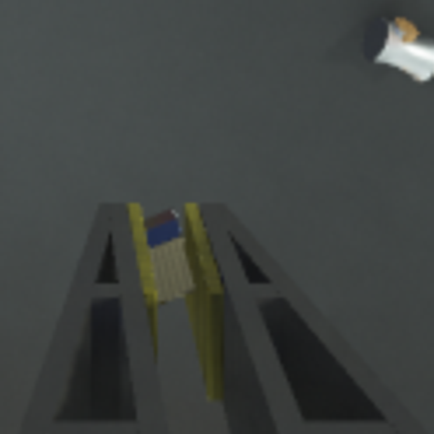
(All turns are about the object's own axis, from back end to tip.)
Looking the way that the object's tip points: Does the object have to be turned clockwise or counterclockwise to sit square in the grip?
clockwise
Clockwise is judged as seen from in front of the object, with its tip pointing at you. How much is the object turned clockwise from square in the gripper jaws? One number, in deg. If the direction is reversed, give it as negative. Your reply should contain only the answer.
21
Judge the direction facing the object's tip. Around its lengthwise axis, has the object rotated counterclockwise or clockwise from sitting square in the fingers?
clockwise
